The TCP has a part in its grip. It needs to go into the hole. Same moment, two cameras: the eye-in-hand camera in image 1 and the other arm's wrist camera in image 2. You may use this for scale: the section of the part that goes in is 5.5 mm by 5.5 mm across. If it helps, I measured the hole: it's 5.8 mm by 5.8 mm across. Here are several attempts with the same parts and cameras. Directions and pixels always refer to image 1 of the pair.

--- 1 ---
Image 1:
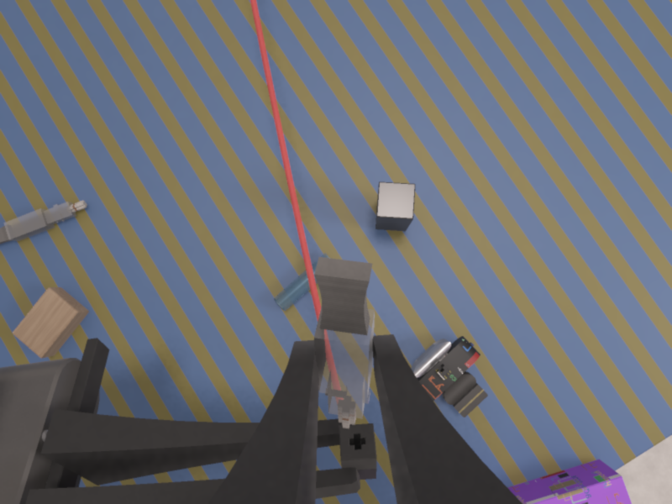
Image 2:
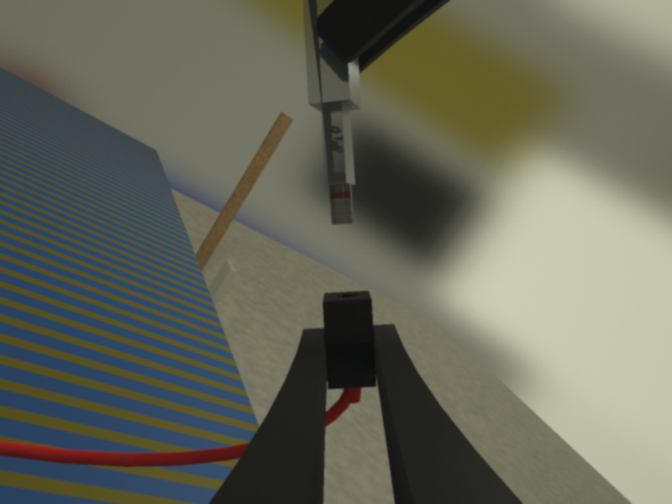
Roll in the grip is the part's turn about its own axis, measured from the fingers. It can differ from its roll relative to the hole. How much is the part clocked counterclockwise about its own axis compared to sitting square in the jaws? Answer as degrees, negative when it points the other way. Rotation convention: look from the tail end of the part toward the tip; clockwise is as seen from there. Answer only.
-13
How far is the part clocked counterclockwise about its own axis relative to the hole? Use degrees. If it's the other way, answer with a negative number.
-13
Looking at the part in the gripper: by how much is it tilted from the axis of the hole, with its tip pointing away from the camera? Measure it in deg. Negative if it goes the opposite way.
0
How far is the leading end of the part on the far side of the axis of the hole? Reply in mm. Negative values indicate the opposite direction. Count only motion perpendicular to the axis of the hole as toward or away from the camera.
0
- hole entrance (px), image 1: (357, 441)
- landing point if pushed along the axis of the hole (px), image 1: (348, 441)
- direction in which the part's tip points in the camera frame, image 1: [0.03, 0.64, 0.77]

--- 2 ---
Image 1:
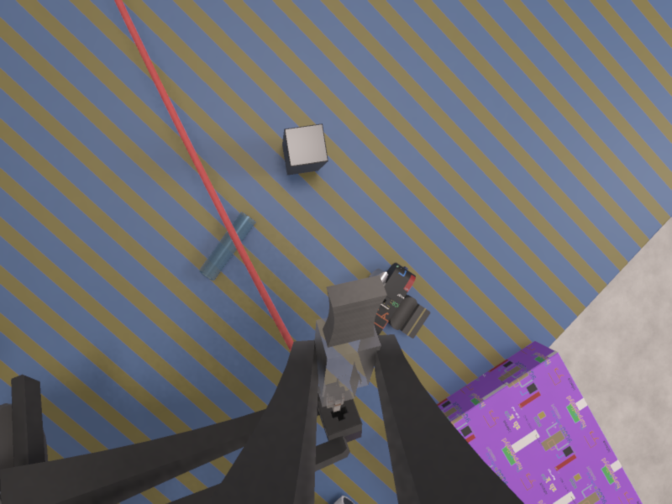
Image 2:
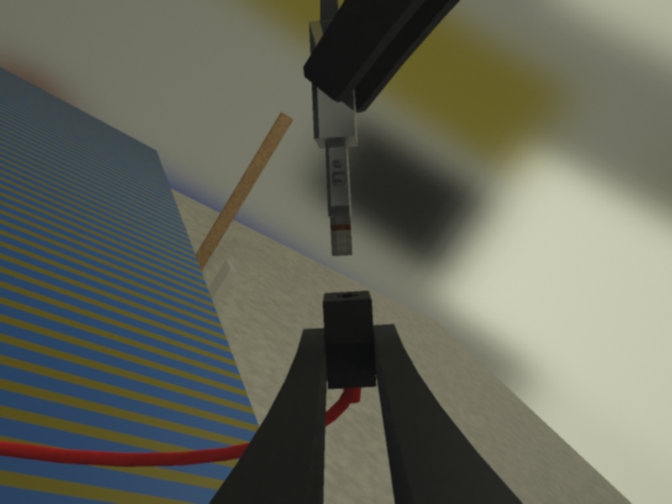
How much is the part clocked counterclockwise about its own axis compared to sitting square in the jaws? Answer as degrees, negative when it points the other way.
12
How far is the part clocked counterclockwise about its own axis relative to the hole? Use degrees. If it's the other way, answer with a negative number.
-4
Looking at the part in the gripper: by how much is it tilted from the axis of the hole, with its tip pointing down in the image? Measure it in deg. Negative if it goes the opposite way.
1
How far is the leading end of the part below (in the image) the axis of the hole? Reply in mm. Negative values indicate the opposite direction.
0
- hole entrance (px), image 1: (339, 412)
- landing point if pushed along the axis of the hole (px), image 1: (335, 411)
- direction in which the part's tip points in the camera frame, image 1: [-0.06, 0.53, 0.85]

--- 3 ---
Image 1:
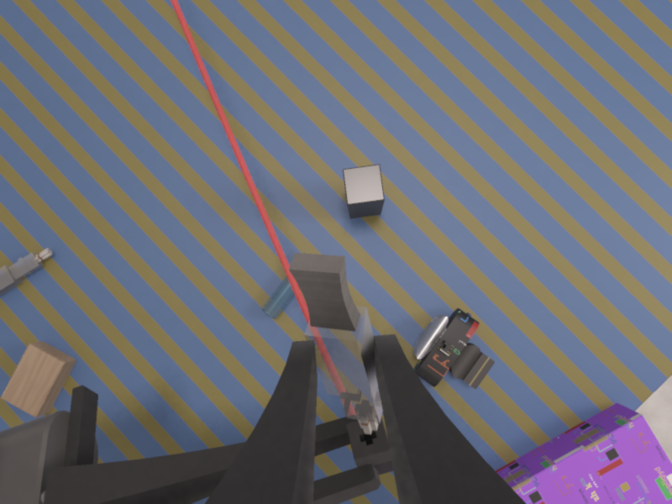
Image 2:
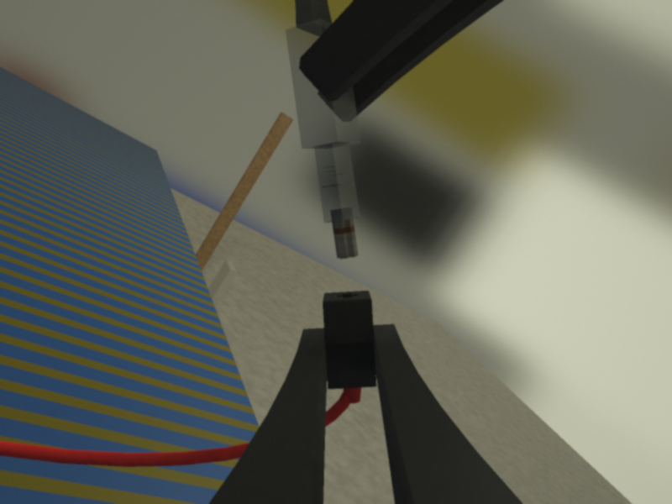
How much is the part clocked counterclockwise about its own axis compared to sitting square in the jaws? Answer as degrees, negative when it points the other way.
-18
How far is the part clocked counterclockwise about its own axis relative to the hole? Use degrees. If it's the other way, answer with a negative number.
-27
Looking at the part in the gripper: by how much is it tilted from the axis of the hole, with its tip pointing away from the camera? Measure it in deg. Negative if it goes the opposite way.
-5
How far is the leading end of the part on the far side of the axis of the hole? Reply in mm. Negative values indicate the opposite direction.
-1
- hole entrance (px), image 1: (367, 436)
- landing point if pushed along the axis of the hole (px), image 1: (372, 437)
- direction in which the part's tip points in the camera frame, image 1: [0.19, 0.67, 0.72]

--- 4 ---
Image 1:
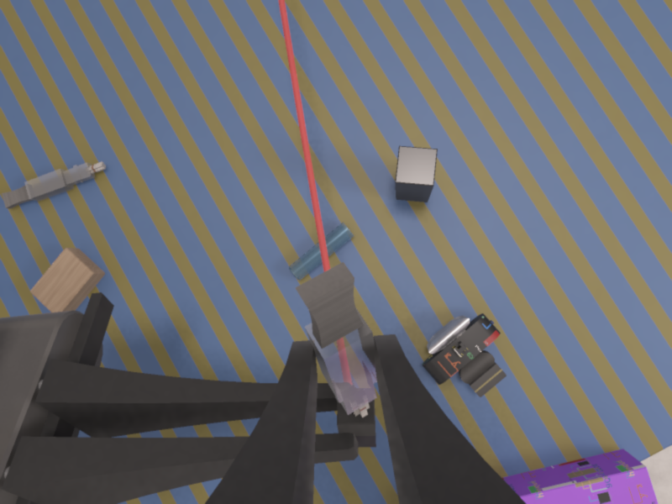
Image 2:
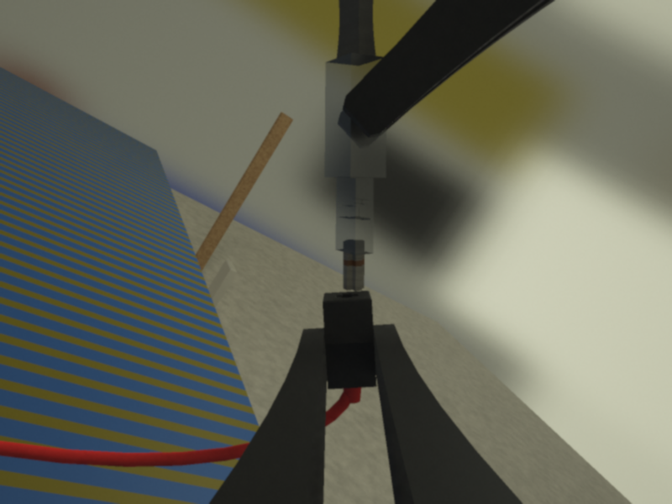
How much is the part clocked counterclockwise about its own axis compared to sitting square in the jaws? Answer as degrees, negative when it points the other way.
26
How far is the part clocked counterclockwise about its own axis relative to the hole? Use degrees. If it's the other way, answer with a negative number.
29
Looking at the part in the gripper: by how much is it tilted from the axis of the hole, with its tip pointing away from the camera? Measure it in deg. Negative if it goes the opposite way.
3
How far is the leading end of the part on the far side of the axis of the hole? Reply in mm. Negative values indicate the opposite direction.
-2
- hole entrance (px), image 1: (355, 405)
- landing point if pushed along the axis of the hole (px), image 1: (361, 411)
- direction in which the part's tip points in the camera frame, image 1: [0.13, 0.57, 0.81]

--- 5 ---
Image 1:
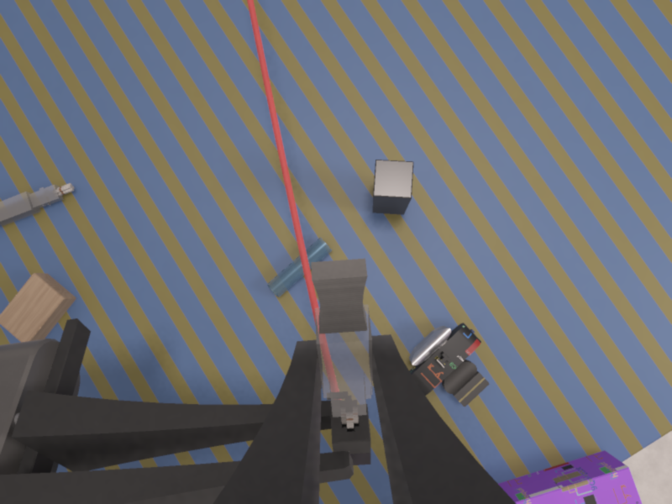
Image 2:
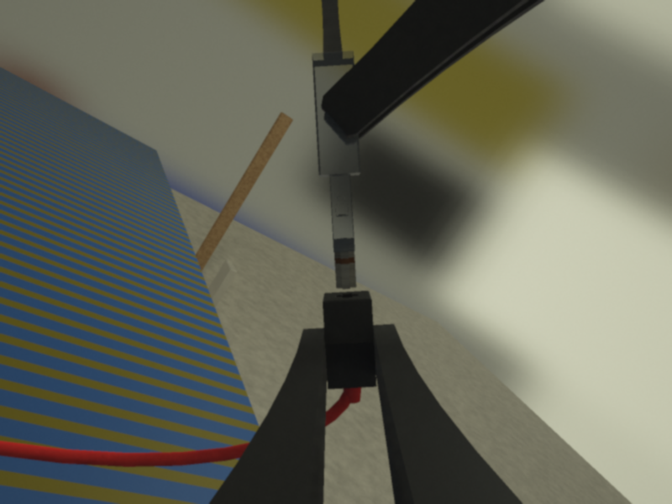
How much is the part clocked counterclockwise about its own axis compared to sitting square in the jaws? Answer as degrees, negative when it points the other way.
0
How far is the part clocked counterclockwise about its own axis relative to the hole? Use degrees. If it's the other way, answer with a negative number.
0
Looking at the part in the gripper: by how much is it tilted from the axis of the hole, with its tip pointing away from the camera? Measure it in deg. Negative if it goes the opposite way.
0
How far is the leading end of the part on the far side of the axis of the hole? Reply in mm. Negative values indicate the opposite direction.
0
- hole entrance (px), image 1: (350, 422)
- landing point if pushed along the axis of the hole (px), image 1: (350, 422)
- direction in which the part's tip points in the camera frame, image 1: [0.05, 0.64, 0.77]
